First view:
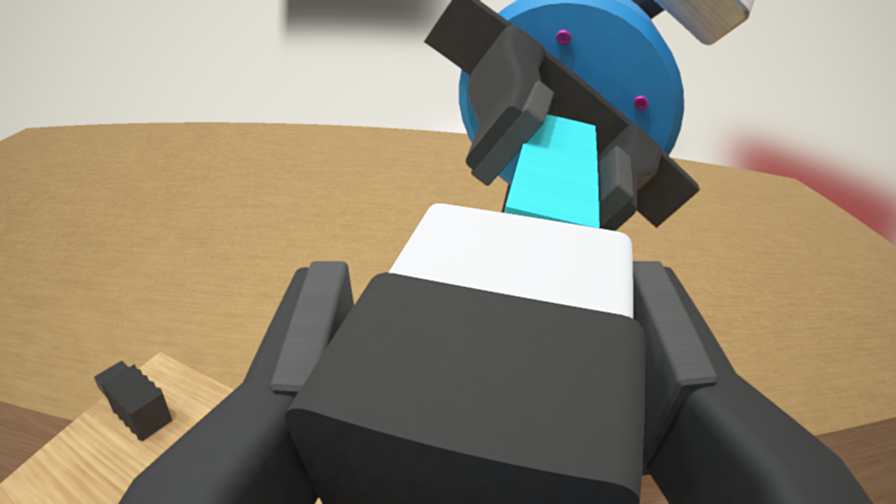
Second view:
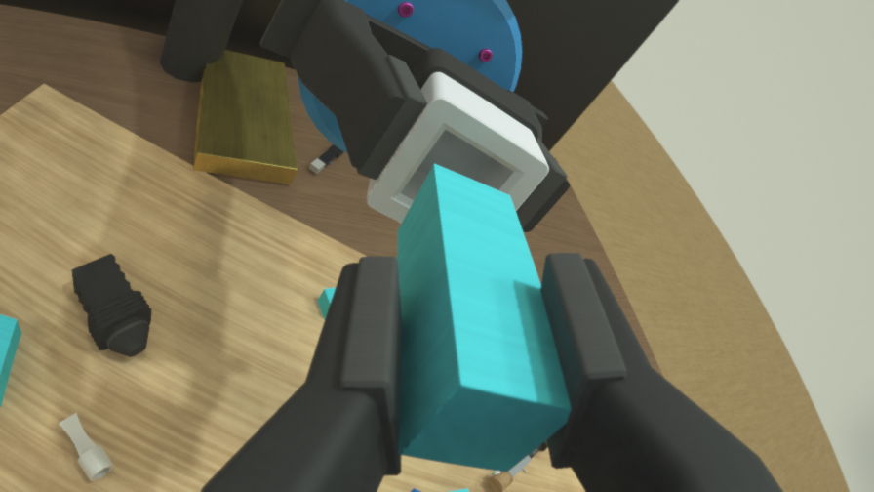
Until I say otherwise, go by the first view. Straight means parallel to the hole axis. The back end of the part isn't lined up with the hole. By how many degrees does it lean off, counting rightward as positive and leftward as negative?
-3°
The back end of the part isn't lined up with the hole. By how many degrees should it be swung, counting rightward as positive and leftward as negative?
+3°
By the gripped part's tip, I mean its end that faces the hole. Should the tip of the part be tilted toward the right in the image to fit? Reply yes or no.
no
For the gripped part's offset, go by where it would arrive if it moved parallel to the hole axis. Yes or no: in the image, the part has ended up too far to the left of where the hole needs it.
No
